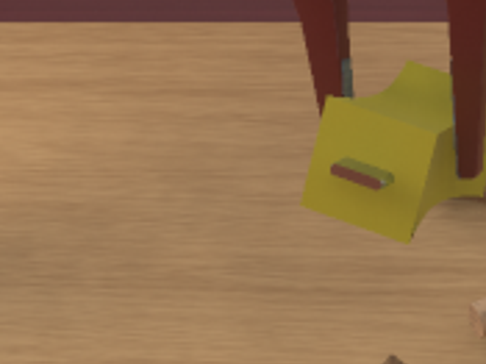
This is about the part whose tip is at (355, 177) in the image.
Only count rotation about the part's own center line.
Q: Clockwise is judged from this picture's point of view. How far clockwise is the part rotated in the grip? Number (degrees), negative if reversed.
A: +18
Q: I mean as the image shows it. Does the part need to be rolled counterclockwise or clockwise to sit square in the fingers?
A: Counterclockwise
